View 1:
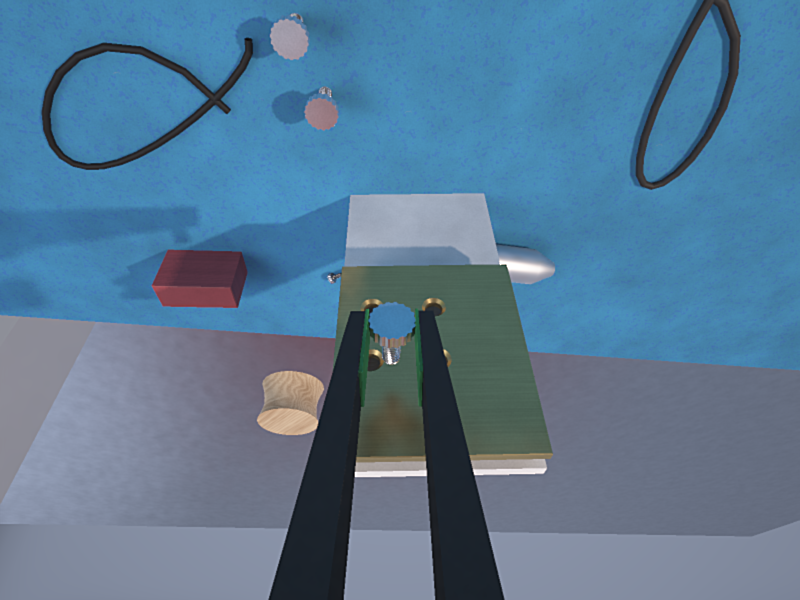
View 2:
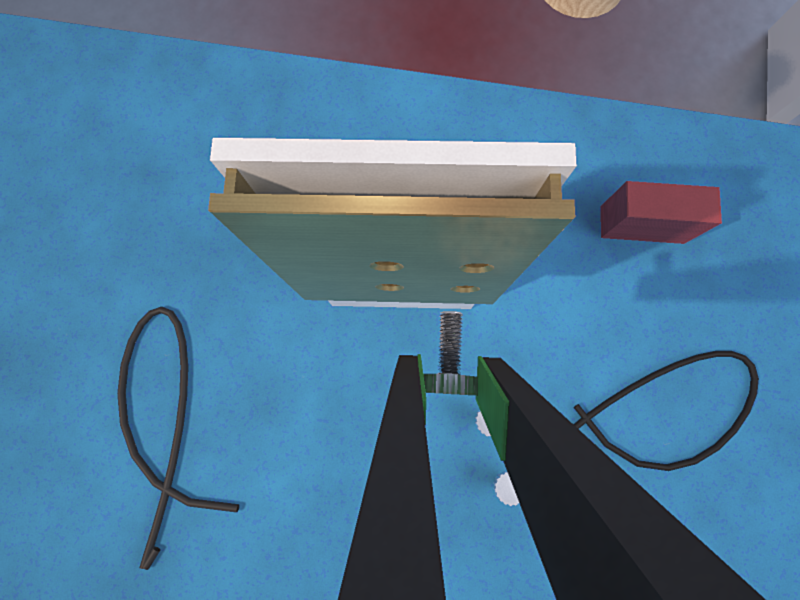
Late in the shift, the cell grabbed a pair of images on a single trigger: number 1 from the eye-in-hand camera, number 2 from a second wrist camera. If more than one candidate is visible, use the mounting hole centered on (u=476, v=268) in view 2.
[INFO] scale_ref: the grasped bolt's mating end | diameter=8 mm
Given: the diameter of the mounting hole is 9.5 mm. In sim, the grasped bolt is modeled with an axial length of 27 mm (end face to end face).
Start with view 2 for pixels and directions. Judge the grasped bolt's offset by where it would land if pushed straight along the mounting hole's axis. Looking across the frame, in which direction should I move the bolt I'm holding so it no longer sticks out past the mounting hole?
To the right.

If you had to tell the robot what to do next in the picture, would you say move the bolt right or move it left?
I'd say move it right.

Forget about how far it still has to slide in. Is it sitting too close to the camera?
Yes

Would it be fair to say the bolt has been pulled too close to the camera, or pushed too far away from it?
pulled

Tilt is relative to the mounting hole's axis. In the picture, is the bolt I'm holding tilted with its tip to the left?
No
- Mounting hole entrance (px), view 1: (370, 360)
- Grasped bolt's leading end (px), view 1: (391, 357)
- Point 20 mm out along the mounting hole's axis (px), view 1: (368, 336)
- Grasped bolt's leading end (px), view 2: (451, 313)
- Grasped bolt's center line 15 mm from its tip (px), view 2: (449, 357)
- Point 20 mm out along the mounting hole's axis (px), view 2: (476, 321)
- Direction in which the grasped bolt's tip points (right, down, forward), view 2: [0.06, -0.98, 0.19]
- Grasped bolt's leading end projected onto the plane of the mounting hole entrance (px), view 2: (451, 258)
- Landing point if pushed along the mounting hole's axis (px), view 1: (391, 379)
